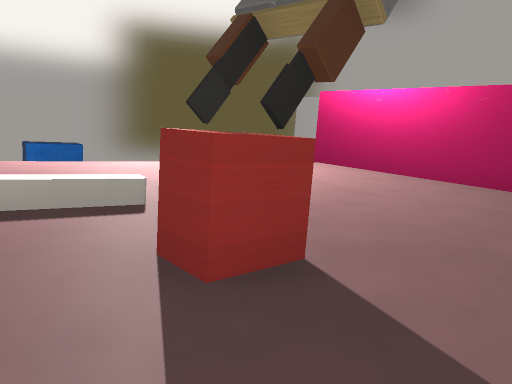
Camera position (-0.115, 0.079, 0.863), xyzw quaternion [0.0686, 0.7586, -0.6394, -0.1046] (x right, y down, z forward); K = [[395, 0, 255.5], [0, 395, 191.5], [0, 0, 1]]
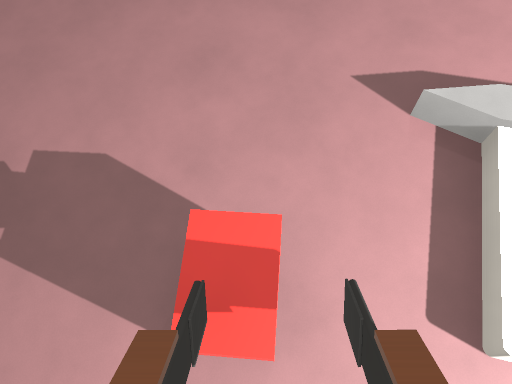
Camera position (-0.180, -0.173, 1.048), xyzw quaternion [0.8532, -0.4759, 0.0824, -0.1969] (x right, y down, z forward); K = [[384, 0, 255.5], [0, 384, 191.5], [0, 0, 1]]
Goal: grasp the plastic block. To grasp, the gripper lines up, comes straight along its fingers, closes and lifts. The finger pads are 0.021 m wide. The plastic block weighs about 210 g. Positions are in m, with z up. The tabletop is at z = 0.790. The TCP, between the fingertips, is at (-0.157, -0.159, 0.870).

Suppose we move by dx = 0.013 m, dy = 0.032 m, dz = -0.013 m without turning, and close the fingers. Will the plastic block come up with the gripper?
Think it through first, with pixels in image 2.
Open fingertips: (174, 249) and (295, 248)
Their height above the table: 0.067 m
Way in: clear.
The fingers overlap it by 0.012 m from their tips.
Width at the pads: 0.049 m
Once gripped, the pads press on it about 5° from head-on.
Weight: about 210 g
Center of mass: (235, 290)
The pads can hold that.
Answer: Yes

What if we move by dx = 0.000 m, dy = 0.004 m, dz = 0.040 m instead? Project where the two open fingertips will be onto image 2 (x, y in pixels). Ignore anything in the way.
(178, 276) and (352, 275)

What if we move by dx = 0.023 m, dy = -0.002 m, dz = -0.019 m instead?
(241, 269) and (362, 268)

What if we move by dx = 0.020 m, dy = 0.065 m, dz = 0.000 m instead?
(125, 198) and (245, 196)
